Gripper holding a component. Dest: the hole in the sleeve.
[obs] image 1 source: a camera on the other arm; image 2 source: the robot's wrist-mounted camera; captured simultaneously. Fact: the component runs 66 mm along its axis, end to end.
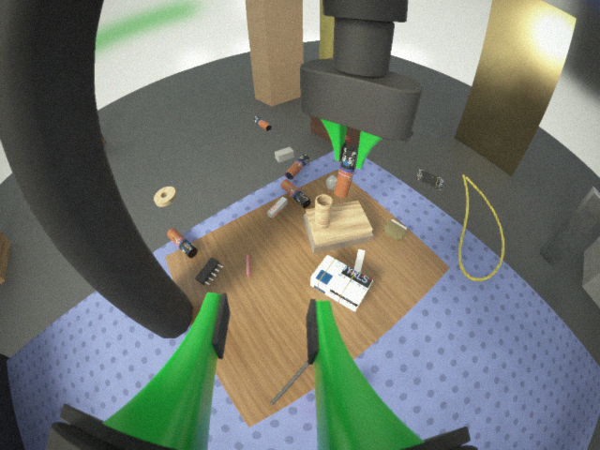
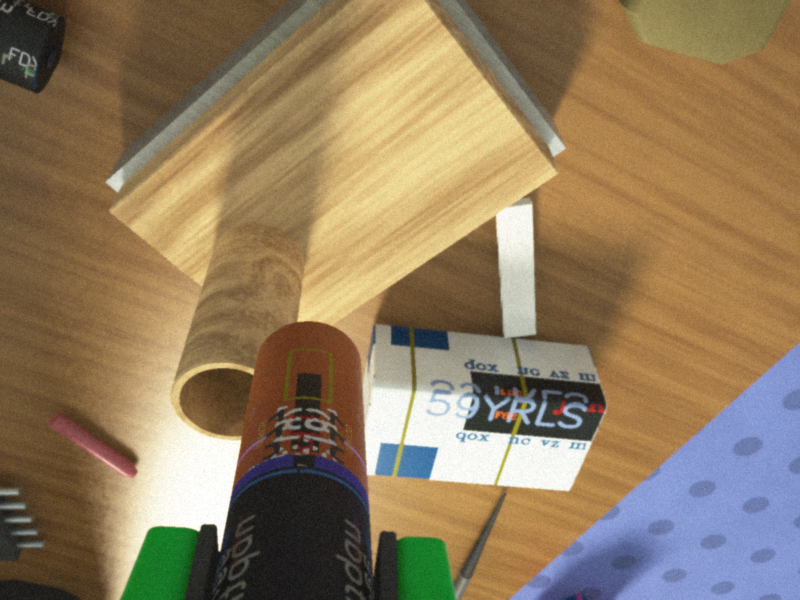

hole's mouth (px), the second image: [228, 403]
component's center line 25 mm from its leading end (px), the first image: [345, 177]
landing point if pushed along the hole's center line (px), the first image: [340, 197]

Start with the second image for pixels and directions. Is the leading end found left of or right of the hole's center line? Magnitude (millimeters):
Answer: right, 13.3 mm
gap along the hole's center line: 6.3 mm

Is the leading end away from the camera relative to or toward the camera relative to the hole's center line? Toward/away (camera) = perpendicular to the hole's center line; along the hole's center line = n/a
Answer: toward
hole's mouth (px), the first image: [324, 200]
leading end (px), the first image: [340, 193]
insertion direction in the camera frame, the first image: [0.02, 0.63, 0.78]
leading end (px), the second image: [309, 366]
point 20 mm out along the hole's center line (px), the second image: [210, 487]

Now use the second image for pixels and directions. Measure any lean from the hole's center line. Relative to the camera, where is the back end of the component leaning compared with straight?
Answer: Toward the camera
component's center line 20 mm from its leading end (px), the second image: [304, 434]
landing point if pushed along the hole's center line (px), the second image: [311, 342]

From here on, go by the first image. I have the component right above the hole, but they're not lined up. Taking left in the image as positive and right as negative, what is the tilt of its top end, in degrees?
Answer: -6°

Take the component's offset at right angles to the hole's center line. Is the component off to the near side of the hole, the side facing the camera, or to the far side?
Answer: far

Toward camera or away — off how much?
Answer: 9.6 mm away from the camera.
